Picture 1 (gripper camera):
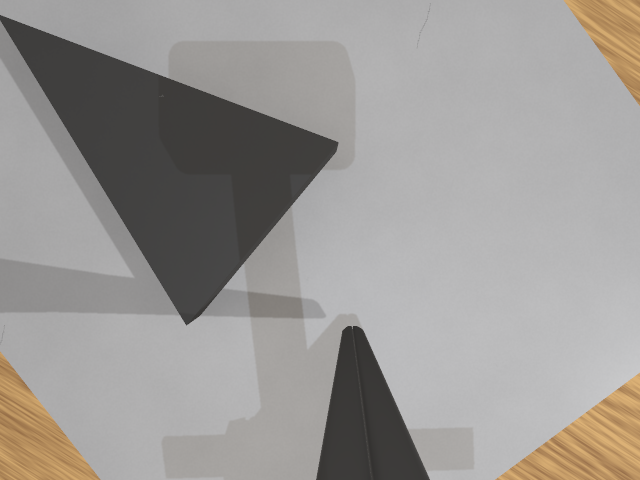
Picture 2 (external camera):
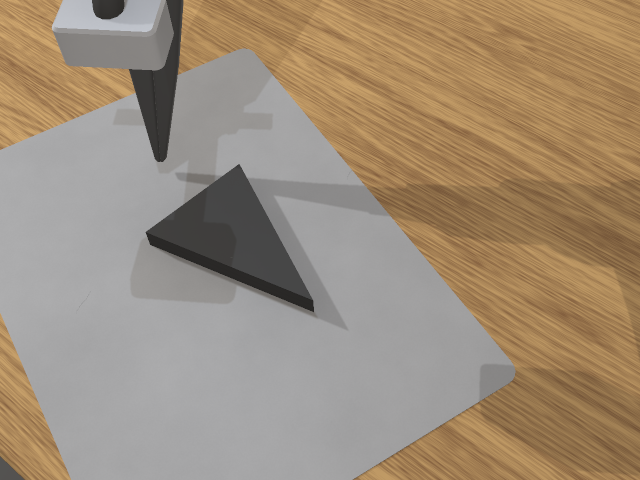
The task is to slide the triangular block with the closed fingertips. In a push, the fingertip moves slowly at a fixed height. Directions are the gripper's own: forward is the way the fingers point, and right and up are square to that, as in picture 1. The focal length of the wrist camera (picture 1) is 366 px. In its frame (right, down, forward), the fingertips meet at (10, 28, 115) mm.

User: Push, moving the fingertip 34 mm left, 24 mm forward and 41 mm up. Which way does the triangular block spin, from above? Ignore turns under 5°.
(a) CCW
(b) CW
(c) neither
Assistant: a

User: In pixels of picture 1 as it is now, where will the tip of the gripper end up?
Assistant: (237, 180)

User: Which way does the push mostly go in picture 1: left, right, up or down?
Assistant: up
